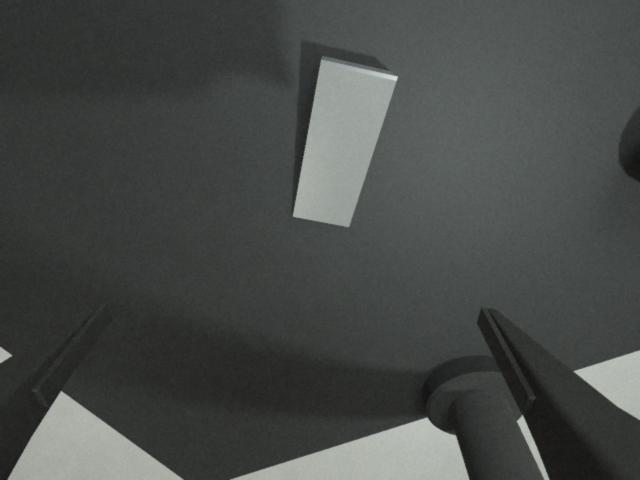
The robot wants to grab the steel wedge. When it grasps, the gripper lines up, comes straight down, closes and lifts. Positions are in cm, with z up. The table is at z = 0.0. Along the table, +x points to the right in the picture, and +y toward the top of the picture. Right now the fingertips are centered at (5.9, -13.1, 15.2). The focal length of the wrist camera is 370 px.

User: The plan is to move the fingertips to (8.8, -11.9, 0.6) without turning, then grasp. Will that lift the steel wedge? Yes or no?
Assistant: Yes

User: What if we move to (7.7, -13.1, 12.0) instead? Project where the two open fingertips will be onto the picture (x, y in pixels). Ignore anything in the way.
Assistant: (207, 252) and (499, 254)

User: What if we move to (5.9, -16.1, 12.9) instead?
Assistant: (166, 330) and (440, 333)
